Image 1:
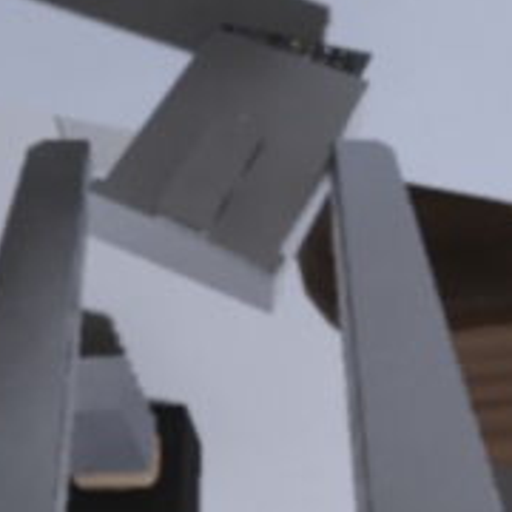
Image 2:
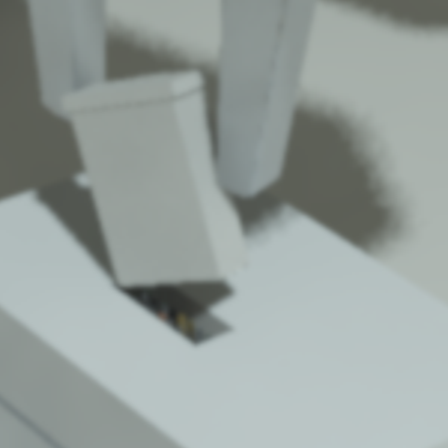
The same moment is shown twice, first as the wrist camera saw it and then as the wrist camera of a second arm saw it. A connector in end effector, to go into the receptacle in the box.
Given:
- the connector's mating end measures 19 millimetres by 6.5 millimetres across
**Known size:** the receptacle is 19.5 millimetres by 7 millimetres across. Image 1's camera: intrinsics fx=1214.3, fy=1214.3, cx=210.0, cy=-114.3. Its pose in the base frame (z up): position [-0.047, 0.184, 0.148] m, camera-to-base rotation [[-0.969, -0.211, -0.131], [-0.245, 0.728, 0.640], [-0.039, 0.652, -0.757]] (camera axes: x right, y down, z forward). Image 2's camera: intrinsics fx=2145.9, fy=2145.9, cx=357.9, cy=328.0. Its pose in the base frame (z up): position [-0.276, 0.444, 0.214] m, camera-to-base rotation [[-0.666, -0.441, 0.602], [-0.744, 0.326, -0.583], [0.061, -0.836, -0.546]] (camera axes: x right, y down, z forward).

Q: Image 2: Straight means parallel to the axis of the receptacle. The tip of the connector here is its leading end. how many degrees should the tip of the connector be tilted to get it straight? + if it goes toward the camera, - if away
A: -19.0°
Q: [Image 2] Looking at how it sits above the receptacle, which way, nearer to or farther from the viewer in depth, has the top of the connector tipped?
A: Away from the viewer
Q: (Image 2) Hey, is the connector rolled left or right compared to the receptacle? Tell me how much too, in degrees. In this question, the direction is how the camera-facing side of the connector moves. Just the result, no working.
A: Right, 14.4 deg
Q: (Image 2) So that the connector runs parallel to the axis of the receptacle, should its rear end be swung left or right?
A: Right
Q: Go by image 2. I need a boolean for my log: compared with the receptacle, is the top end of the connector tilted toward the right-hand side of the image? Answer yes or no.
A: no
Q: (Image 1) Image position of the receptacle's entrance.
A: [284, 56]
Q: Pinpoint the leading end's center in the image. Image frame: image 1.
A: [290, 72]
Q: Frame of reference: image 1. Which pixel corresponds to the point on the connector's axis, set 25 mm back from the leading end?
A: [190, 232]
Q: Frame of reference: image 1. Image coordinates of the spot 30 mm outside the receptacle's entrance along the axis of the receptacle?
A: [286, 286]
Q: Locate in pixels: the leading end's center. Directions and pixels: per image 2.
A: [184, 276]
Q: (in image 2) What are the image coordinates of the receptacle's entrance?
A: [171, 306]
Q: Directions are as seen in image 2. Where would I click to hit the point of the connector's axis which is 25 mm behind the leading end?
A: [136, 102]
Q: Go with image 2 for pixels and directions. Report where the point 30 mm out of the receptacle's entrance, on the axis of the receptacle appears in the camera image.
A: [174, 114]
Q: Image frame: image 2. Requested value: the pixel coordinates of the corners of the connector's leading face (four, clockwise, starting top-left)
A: [119, 287], [148, 272], [250, 265], [221, 281]
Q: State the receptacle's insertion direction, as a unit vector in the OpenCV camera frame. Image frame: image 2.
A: [-0.06, 0.84, 0.55]
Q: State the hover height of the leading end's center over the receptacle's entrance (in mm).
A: 4 mm
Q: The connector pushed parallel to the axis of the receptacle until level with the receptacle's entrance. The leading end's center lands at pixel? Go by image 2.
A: [183, 301]
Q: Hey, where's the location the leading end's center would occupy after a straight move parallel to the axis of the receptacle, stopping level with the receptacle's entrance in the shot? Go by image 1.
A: [289, 45]
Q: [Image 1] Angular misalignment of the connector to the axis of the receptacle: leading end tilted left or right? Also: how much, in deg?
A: Right, 23.8 deg
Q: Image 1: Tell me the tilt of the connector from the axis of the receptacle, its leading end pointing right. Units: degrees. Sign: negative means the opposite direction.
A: 23.8
